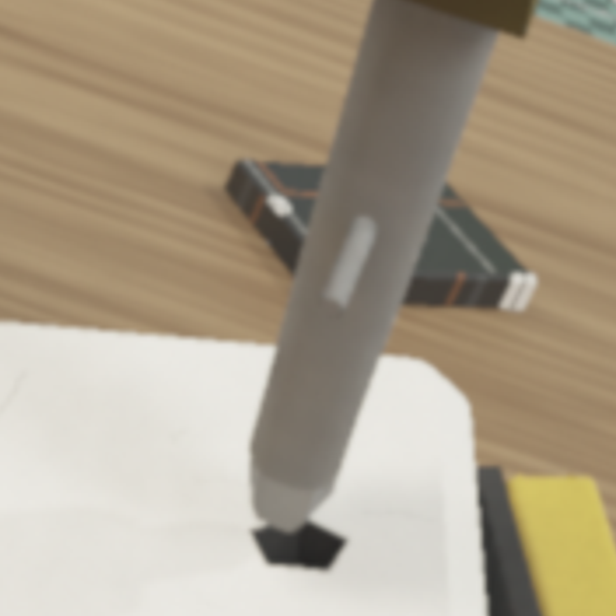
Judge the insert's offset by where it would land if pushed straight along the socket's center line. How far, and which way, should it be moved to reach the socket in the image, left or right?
1 mm right
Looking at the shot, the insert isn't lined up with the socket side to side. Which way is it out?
Left
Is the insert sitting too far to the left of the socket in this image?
Yes
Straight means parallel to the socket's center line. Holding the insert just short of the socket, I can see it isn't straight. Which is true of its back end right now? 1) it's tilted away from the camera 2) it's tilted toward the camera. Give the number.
2
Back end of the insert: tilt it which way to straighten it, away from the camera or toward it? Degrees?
Away from the camera, 15°
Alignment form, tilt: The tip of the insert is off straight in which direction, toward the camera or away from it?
The tip is off straight by 15° away from the camera.
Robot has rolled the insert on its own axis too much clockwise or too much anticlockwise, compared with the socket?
clockwise
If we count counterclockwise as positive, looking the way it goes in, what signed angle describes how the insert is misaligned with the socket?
-12°
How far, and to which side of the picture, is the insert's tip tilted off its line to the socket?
9° to the left
